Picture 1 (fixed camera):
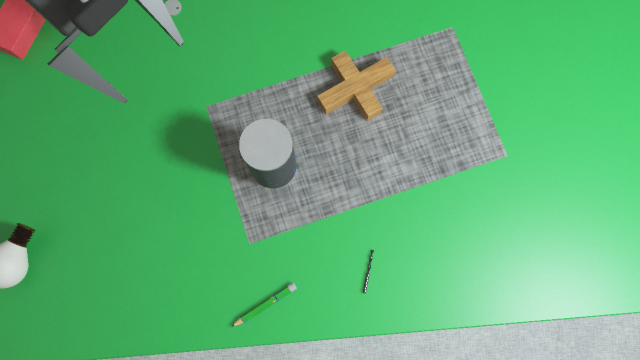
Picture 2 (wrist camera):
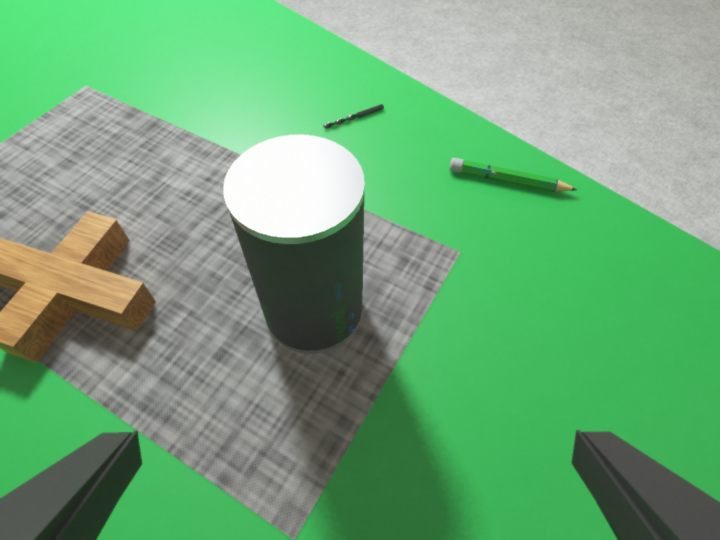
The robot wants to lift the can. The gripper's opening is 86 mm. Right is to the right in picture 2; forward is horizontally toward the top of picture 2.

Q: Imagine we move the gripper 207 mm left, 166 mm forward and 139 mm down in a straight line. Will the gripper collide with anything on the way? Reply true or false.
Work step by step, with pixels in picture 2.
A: Path of the gripper's tip: [357, 446] to [31, 230]
Height above the table: 188 mm to 48 mm
Nothing is in the way.
Answer: false
